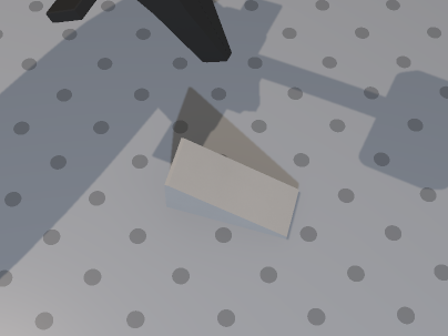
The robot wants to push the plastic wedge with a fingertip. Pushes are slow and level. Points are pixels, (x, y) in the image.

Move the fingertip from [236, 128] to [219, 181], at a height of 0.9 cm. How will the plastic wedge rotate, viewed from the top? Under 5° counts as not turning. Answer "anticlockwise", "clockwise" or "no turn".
no turn
